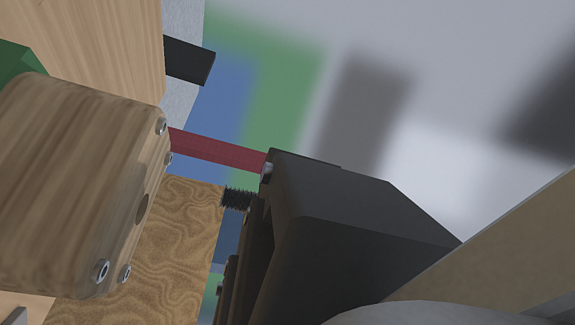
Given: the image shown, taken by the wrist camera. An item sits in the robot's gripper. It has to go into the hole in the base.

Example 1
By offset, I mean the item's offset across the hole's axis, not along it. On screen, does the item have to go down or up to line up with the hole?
Down
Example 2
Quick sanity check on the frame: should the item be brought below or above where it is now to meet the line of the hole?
Below
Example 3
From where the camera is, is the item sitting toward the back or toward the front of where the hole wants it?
back
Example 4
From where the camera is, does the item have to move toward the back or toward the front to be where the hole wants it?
front
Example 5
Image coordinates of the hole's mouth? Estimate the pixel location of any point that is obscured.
[142, 209]
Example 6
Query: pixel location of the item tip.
[221, 196]
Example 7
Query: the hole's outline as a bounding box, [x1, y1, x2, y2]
[135, 193, 148, 225]
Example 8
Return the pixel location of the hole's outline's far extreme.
[146, 209]
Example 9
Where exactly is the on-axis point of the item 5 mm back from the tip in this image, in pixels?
[237, 199]
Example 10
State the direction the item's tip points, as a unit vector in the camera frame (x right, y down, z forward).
[-0.94, -0.25, -0.21]
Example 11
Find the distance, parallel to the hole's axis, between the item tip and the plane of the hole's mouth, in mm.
19.1 mm
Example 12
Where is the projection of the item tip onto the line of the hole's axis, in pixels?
[214, 223]
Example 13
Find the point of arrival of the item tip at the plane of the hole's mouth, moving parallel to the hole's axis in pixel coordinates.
[156, 181]
